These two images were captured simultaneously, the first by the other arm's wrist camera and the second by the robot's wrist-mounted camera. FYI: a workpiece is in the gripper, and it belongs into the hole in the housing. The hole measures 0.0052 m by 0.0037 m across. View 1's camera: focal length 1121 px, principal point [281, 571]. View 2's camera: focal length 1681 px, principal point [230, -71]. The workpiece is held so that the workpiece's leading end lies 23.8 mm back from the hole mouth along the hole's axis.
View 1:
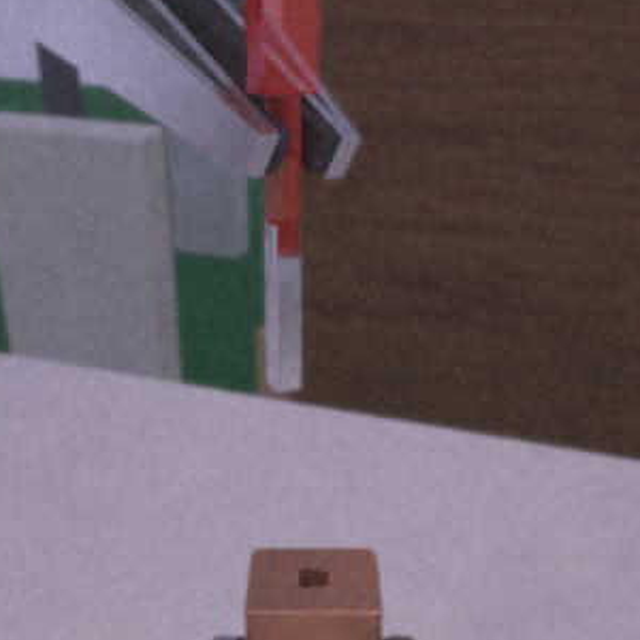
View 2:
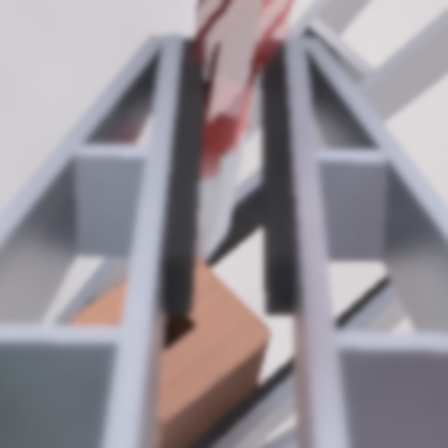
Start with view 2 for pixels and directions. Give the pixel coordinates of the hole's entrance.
[170, 327]

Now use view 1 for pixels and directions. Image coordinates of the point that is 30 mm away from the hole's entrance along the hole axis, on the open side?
[314, 334]

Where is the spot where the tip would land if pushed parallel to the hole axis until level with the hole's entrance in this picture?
[285, 572]

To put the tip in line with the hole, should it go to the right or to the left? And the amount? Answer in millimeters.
3.4 mm right

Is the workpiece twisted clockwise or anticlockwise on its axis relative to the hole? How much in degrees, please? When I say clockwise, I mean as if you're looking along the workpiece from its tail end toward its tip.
16° anticlockwise

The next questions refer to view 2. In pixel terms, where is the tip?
[203, 238]

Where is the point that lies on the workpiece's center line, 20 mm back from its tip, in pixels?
[225, 119]

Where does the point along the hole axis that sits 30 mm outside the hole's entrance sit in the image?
[196, 173]

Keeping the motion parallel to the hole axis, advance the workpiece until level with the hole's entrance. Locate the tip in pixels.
[181, 355]

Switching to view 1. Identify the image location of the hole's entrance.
[313, 577]

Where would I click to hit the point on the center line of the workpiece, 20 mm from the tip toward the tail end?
[282, 202]

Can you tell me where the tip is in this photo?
[284, 385]

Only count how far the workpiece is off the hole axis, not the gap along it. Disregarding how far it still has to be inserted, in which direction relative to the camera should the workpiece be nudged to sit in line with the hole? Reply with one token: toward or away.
toward

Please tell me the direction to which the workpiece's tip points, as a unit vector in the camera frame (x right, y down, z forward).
[0.01, 0.90, 0.44]
